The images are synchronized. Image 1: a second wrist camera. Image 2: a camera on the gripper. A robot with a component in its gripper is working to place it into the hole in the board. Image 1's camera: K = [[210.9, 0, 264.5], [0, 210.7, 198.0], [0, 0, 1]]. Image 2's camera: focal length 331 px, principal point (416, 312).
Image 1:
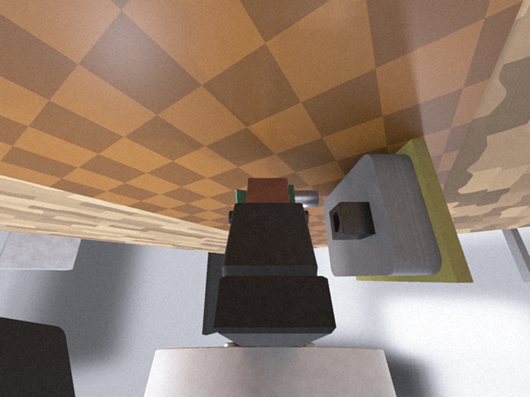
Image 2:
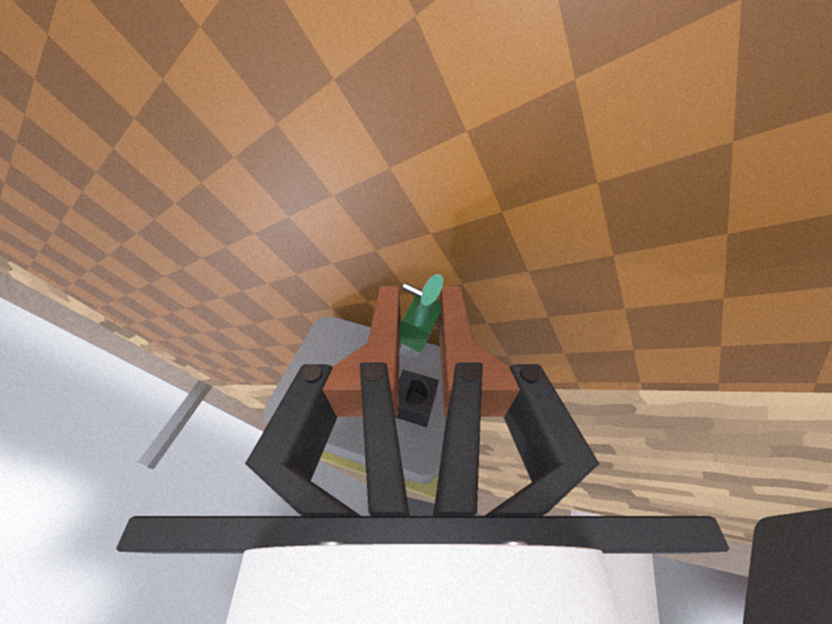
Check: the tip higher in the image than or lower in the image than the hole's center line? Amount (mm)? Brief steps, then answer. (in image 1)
Tip at (315, 199), hole at (335, 221)
Gap along the axis ≈ 6.6 mm
Pushed straight in, it lands at (327, 198)
Its miss has a component of 22.9 px up in the image
Scale that way ≈ 1.98 px/mm
Offset = 22.9 / 1.98 = 11.6 mm
=> higher, 11.6 mm
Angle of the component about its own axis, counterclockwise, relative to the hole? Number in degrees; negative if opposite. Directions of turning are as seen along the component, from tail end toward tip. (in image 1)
-7
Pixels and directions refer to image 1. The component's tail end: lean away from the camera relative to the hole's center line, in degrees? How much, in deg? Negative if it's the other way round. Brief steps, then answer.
If it were straight, the component would be seen about 74° from end-on
It's seen about 64° from end-on
Its tail end leans 74 - 64 = 10° towards the camera, so its tip points away from the camera
=> -10
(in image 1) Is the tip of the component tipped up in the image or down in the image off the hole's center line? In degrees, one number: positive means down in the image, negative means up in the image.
-1
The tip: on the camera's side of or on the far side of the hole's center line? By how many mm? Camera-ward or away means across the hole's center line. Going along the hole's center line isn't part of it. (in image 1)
far side, 10.6 mm
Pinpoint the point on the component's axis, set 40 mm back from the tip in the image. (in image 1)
(239, 200)
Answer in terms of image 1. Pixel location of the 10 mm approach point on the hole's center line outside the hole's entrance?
(314, 222)
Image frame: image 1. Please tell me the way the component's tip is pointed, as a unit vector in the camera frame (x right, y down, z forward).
[0.98, -0.02, 0.21]
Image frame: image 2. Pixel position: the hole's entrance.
(415, 391)
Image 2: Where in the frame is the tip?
(410, 346)
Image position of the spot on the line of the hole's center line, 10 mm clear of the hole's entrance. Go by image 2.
(416, 380)
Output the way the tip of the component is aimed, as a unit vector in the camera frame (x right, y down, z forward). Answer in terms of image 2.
[-0.17, 0.48, 0.86]
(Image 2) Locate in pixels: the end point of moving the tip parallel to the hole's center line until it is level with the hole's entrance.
(409, 354)
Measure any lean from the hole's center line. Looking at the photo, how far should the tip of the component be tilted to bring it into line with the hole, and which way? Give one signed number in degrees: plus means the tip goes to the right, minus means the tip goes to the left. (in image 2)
8°
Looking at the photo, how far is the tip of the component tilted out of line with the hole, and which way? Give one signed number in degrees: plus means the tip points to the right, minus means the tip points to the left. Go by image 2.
-8°
